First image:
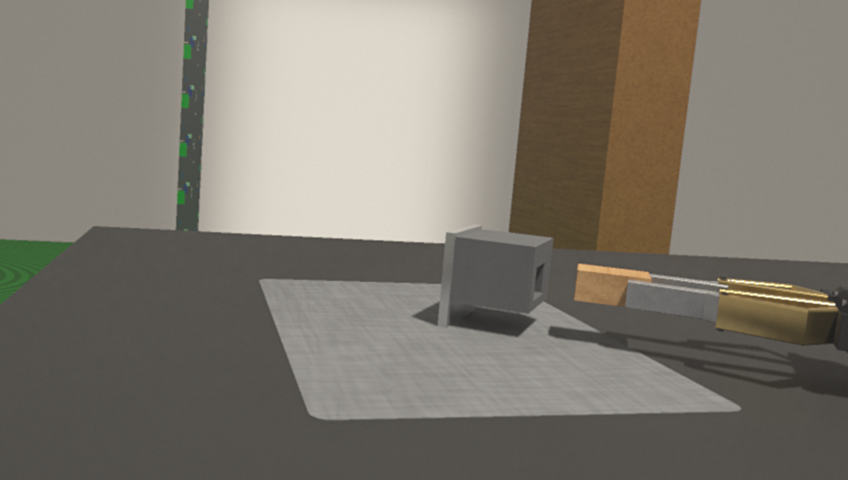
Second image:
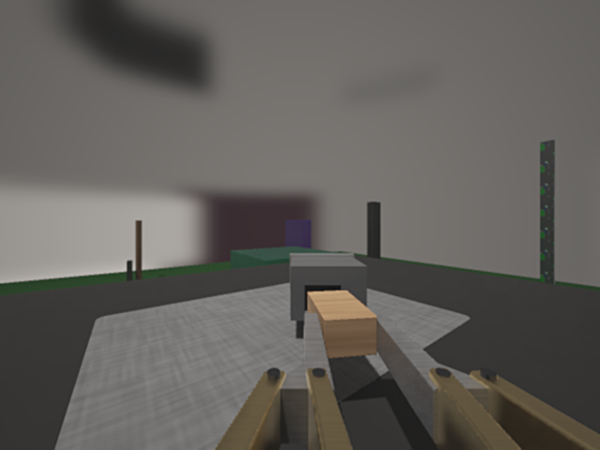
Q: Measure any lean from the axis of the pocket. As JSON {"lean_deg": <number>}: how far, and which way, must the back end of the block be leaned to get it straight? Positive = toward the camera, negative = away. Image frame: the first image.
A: {"lean_deg": 8}

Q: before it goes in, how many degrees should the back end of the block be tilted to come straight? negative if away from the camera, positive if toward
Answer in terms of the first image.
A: +8°

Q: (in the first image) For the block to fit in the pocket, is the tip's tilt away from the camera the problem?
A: No

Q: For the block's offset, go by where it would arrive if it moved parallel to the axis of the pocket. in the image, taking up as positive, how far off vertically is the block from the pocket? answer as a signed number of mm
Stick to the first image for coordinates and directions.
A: +3 mm
